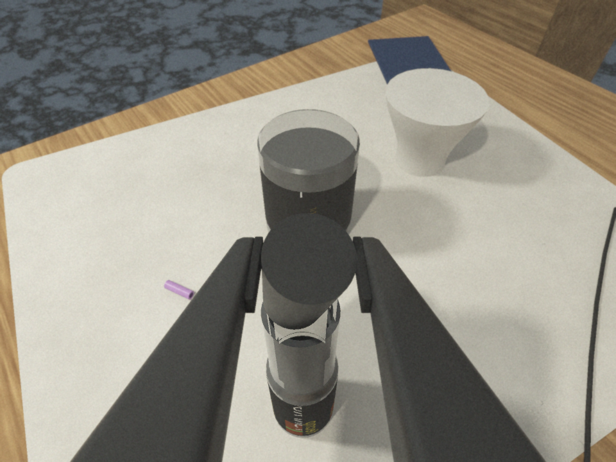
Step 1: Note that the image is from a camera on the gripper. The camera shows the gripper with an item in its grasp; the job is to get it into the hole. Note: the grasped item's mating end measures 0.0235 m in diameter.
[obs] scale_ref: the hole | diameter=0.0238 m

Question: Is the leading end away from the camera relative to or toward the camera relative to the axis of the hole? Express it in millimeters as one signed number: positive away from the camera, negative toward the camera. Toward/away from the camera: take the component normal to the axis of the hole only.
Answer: +1
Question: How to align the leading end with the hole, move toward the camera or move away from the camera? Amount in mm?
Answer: toward, 1 mm
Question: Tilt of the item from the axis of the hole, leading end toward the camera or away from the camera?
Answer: away
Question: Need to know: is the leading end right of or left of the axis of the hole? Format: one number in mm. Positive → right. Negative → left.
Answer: -2
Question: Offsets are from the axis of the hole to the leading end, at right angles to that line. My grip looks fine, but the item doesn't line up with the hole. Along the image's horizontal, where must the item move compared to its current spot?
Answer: To the right of it.
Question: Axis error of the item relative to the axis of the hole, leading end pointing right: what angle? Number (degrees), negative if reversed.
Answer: -6
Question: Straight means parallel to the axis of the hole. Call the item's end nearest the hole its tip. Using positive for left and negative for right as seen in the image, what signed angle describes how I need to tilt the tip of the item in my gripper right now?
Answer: -6°
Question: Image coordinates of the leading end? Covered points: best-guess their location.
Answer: (294, 298)
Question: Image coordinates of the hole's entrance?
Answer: (300, 310)
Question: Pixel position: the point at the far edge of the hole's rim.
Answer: (299, 282)
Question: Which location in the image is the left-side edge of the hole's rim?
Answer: (268, 311)
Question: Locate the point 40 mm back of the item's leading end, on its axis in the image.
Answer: (307, 262)
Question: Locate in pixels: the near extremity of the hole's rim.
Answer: (302, 340)
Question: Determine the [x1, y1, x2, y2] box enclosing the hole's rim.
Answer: [268, 282, 333, 340]
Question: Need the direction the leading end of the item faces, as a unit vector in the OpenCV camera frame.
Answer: [-0.12, 0.38, 0.92]
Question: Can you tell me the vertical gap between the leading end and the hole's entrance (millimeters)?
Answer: 7 mm
